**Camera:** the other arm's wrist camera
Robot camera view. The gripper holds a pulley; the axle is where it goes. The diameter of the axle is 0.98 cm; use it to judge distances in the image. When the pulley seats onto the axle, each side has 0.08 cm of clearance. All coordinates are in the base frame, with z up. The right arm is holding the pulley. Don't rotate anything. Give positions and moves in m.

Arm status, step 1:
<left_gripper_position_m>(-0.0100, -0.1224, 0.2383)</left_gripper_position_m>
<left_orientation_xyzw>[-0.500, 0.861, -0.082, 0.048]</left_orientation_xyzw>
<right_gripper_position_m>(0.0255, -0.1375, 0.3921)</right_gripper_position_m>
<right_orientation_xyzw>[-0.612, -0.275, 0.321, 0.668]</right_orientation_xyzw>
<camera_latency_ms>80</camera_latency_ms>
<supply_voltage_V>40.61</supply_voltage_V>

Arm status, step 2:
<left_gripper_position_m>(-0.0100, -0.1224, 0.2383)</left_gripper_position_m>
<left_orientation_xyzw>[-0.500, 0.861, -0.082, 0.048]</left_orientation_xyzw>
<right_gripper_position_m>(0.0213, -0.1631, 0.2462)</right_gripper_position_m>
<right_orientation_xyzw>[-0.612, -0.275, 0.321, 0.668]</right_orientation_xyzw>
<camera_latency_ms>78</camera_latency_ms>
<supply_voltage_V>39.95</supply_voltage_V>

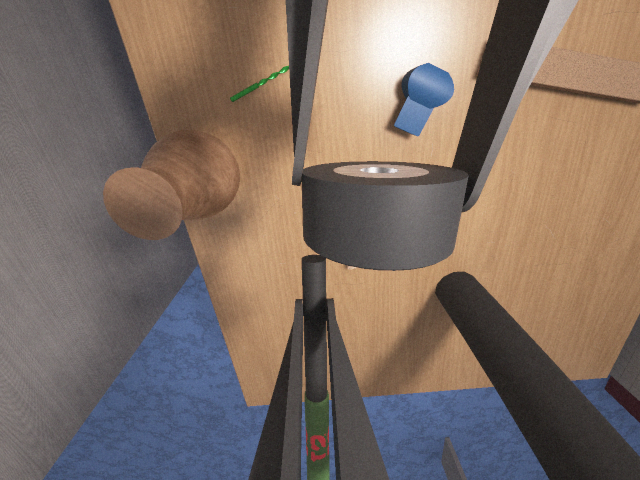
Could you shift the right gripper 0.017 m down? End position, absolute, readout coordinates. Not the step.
(0.0213, -0.1631, 0.2292)
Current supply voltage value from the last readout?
39.95 V
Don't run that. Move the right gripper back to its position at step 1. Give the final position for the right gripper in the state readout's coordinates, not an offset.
(0.0255, -0.1375, 0.3921)
